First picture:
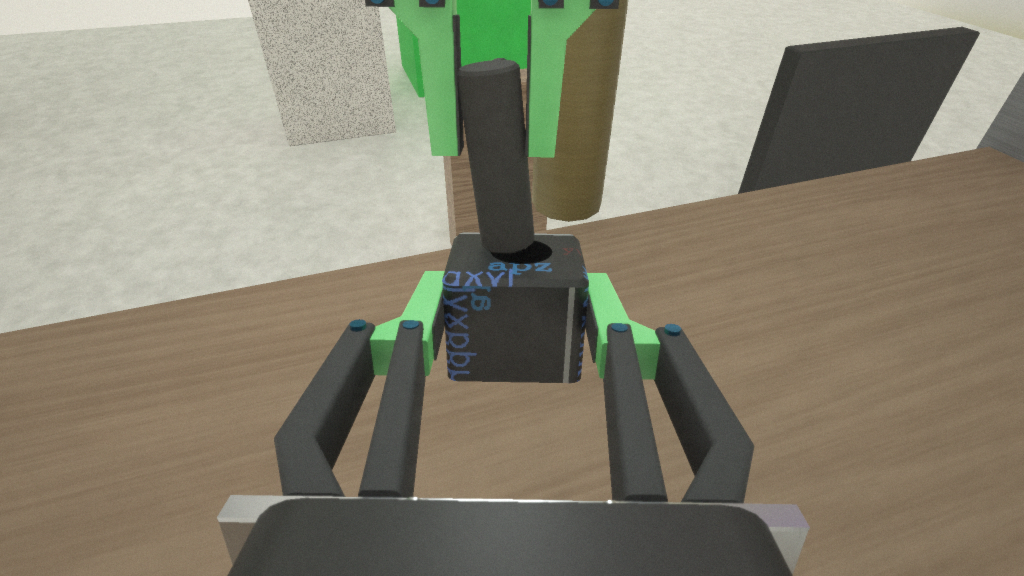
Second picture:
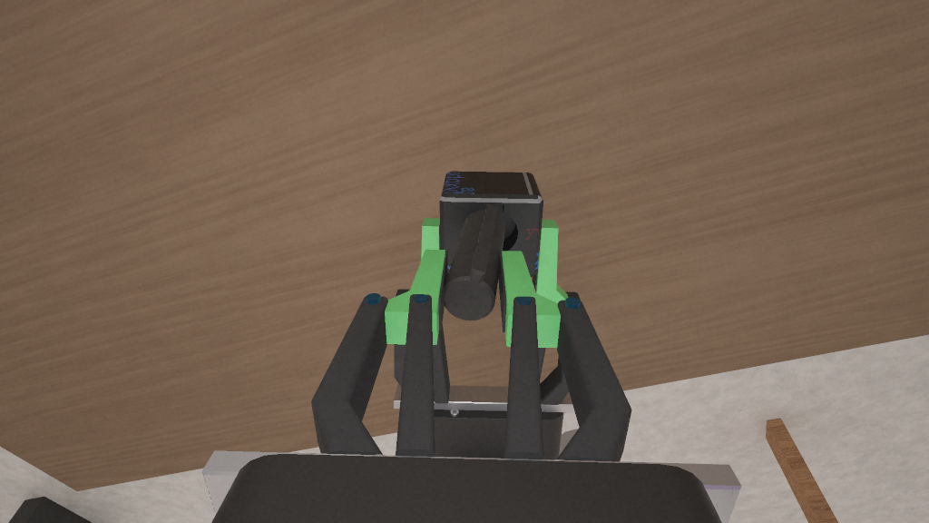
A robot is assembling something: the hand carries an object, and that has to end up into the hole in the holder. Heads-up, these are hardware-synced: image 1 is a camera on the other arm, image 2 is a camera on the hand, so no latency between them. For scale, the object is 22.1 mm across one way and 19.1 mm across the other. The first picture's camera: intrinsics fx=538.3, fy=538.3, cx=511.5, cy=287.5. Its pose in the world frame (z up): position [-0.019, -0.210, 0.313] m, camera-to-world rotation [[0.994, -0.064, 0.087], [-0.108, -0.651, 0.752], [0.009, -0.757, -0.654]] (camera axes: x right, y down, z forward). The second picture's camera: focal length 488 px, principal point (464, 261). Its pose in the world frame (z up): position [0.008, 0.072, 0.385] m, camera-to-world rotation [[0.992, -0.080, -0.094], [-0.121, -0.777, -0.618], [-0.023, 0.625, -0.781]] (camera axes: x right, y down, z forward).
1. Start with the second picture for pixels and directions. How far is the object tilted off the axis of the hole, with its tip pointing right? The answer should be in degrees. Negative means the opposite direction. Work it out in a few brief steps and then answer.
Tip at (484, 228)
50 mm back along its center line: (471, 286)
If it were straight, that would be at (486, 278)
The difference has a component of 15.5 px left
At about 2.71 px/mm, that's 15.5 / 2.71 = 5.7 mm
Its rear end leans asin(5.7 / 50) = 7° that way, so its tip points right
Answer: 7

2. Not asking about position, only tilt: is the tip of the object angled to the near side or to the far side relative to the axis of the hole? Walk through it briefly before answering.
If it were straight, the object would be seen about 22° from end-on
It's seen about 26° from end-on
Its rear end leans 26 - 22 = 4° to the far side, so its tip points to the near side
Answer: Near side

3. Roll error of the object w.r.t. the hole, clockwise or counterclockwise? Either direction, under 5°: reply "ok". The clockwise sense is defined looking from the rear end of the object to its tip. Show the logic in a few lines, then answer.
Across its tip, its midline runs from (467, 222) to (501, 233)
Matched to the hole, that would run from (466, 227) to (502, 229)
So it's rolled about 16° clockwise
Answer: Clockwise

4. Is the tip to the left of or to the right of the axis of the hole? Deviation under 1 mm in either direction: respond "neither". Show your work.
Tip at (484, 228), hole at (494, 233)
Gap along the axis ≈ 1.8 mm
Pushed straight in, it lands at (484, 226)
Its miss has a component of 9.6 px left
Scale that way ≈ 2.16 px/mm
Offset = 9.6 / 2.16 = 4.4 mm
Answer: Left

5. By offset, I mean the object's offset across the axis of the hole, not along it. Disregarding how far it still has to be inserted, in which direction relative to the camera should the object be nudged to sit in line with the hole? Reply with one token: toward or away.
away

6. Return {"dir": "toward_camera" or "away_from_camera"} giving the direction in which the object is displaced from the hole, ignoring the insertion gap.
{"dir": "toward_camera"}
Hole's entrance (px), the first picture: (521, 251)
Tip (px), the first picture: (508, 242)
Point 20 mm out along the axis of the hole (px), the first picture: (522, 196)
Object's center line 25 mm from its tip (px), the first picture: (500, 175)
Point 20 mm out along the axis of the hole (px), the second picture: (495, 251)
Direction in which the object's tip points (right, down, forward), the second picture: [0.13, -0.49, 0.86]
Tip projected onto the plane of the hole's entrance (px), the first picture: (508, 247)
